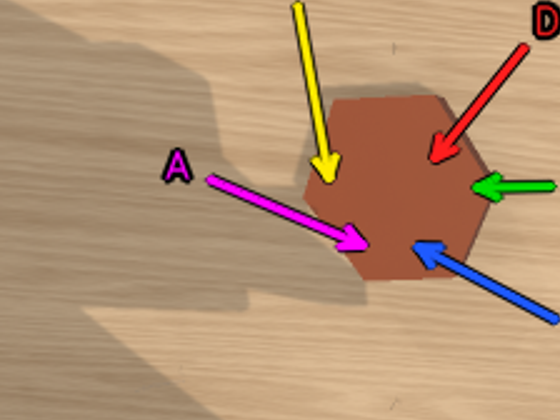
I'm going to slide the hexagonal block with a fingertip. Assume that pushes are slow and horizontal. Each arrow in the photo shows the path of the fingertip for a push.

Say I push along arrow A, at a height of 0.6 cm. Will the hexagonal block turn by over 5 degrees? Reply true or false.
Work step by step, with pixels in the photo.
The push goes from (211, 179) to (362, 245).
In the photo, it goes mostly right.
The center of mass is at (403, 191).
The push's line passes below the center of mass.
Pushing right, below the center of mass, turns it counterclockwise.
Answer: true
